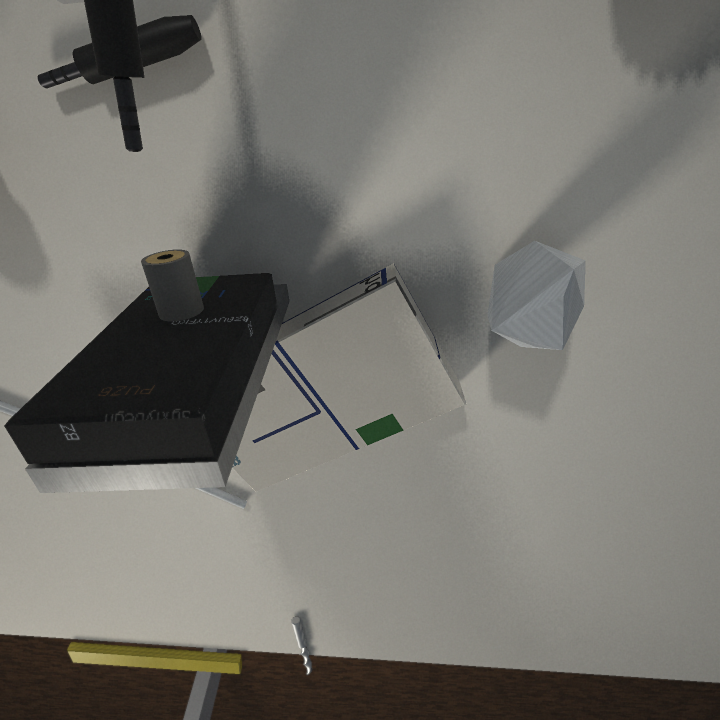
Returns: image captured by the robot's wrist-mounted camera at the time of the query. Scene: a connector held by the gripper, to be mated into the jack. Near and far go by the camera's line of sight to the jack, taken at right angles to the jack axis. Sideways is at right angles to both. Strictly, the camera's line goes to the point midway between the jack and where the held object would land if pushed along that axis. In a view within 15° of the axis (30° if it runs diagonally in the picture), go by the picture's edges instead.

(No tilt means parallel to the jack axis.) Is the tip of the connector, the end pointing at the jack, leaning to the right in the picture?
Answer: No
